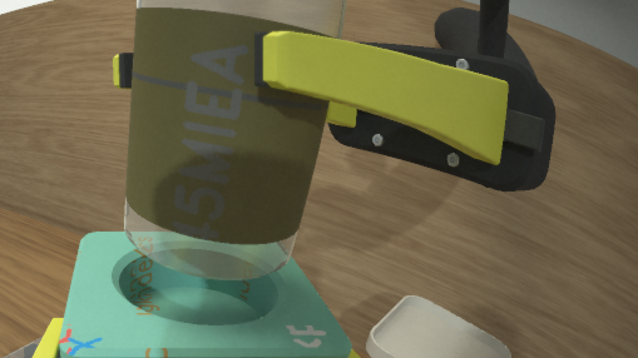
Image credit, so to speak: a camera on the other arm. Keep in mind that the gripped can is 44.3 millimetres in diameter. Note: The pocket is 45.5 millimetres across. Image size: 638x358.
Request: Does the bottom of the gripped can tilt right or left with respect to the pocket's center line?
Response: left
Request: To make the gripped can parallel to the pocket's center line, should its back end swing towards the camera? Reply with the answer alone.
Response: no
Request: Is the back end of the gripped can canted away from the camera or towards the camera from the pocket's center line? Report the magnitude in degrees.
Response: 4.5 degrees towards
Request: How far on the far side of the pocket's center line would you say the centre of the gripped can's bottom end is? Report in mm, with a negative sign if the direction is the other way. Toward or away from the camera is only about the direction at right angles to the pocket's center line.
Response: -2
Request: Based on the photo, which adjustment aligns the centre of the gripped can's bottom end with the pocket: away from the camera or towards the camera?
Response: away
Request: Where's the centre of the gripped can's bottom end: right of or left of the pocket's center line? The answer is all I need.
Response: right
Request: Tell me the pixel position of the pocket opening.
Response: (199, 275)
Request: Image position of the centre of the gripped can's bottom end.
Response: (207, 238)
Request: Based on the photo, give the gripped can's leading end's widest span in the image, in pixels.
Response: 153
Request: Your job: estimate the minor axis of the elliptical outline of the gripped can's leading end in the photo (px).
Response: 69
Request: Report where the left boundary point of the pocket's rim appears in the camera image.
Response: (120, 267)
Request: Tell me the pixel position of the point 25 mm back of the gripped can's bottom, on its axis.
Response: (222, 147)
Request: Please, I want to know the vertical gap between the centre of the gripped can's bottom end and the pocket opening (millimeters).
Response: 12
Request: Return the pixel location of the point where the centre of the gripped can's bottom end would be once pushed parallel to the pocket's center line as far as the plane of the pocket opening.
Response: (203, 279)
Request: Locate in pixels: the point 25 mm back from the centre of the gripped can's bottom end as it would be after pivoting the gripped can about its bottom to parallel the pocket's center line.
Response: (215, 144)
